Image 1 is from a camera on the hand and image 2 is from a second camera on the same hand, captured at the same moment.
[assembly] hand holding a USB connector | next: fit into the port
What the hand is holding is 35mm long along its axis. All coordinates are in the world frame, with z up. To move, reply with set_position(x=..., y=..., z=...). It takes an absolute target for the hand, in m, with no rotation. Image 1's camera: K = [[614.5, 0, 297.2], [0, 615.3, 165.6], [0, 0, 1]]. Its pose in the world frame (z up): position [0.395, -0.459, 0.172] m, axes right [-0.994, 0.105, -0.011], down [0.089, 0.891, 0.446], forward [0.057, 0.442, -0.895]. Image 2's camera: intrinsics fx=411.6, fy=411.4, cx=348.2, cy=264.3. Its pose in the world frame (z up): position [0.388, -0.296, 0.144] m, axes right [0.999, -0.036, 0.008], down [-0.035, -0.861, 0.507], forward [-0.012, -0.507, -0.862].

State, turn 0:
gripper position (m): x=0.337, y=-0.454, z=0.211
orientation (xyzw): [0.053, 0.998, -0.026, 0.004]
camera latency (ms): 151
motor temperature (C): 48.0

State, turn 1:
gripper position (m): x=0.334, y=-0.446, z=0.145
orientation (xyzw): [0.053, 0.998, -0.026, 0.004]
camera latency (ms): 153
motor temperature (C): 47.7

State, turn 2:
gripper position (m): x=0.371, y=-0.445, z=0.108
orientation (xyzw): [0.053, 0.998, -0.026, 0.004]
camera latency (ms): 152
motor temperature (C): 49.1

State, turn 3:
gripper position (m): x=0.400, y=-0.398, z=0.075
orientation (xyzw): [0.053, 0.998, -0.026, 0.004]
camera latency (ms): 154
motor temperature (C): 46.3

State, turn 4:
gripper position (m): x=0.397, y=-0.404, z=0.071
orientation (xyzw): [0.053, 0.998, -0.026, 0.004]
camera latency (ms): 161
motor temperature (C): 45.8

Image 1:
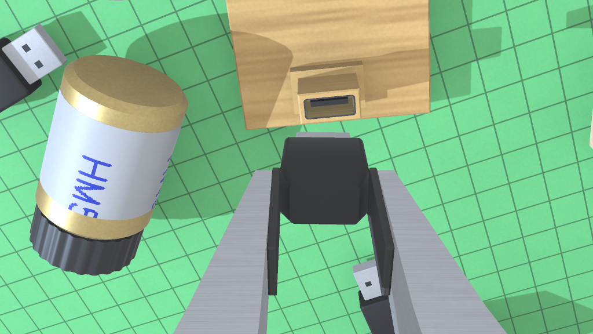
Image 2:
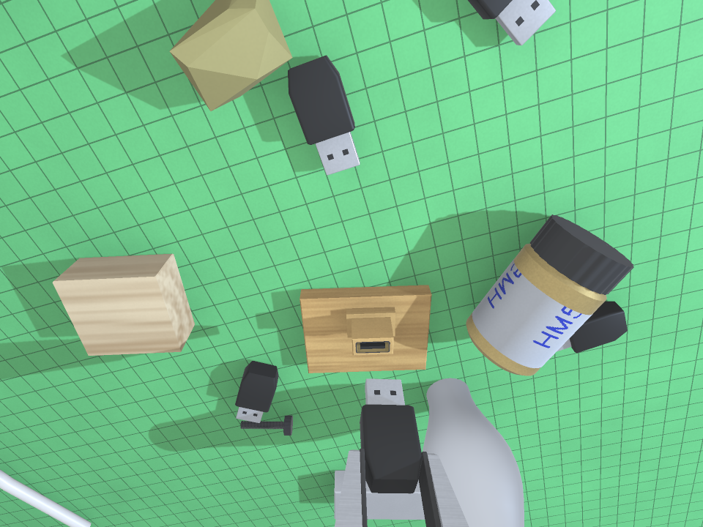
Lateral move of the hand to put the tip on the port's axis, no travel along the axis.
set_position(x=0.395, y=-0.405, z=0.071)
